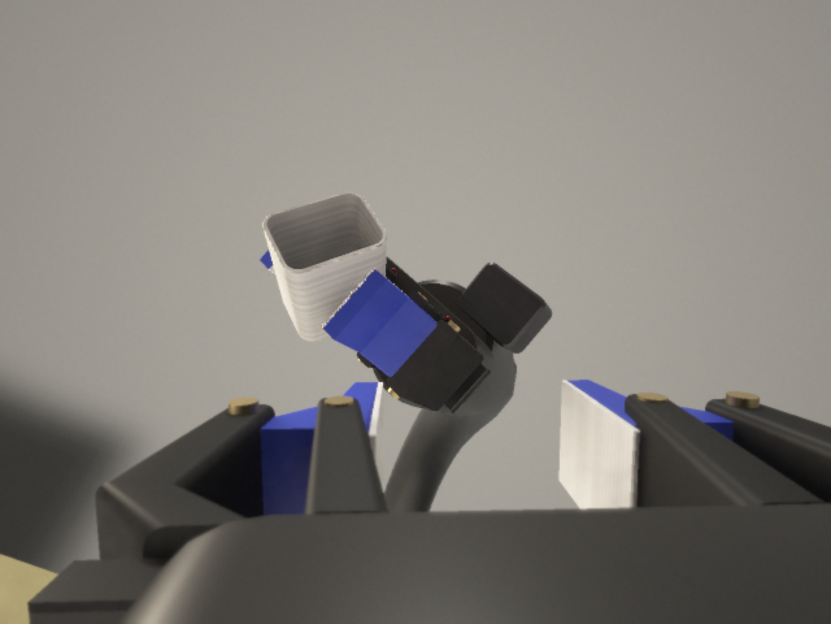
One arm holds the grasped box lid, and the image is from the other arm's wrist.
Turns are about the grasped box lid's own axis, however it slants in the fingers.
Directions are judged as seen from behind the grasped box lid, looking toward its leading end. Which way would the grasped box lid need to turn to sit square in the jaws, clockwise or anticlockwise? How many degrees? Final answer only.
clockwise, 13°

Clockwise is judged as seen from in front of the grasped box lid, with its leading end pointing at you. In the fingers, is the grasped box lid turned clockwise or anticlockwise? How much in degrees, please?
clockwise, 13°

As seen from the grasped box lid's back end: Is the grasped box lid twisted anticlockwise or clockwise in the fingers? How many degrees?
anticlockwise, 13°

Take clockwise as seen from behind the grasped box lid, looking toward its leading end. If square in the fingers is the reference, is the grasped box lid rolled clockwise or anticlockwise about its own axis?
anticlockwise
